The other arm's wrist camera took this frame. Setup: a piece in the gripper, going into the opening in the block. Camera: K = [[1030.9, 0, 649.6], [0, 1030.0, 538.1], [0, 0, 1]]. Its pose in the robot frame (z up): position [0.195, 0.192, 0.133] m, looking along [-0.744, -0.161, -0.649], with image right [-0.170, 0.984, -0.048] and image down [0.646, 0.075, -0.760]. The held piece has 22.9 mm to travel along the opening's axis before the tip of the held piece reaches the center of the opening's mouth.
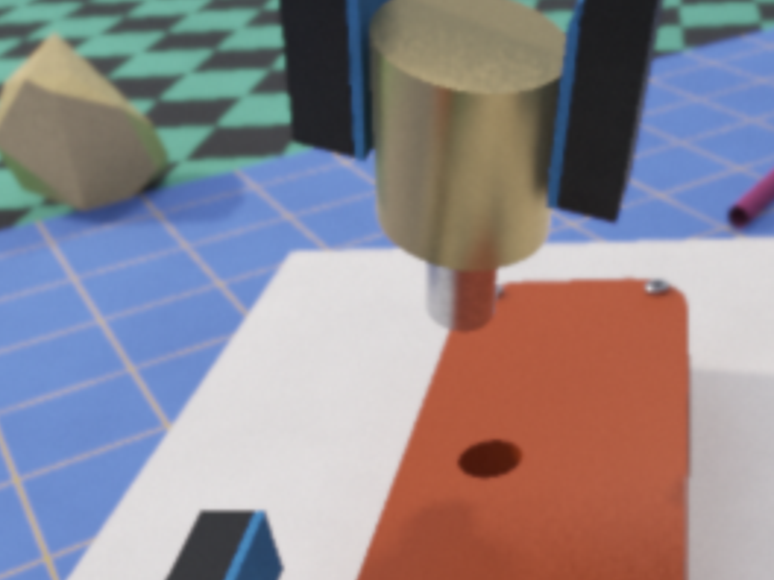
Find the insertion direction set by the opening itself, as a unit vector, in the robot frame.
[0.00, 0.00, -1.00]

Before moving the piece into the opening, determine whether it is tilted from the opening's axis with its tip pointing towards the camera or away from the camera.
away

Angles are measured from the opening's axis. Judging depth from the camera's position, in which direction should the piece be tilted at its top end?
Away from the camera's position

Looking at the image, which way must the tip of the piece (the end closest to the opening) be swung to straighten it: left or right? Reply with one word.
right

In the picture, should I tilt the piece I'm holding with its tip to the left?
No

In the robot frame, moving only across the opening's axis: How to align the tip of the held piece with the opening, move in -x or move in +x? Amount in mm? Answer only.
1.1 mm +x

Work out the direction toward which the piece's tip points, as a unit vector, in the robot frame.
[-0.16, -0.26, -0.95]

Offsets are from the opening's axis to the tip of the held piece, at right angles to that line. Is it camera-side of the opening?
No.

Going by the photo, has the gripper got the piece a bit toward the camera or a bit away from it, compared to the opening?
A bit away from the camera, 1.4 mm.

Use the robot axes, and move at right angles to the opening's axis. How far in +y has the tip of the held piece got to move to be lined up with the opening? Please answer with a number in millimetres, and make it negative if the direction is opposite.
+0.8

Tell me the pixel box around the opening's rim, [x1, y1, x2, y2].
[457, 439, 522, 478]

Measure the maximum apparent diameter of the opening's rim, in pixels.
66

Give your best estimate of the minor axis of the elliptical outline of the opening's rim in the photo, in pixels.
37

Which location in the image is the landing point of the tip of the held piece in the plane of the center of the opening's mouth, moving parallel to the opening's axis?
x=487, y=453
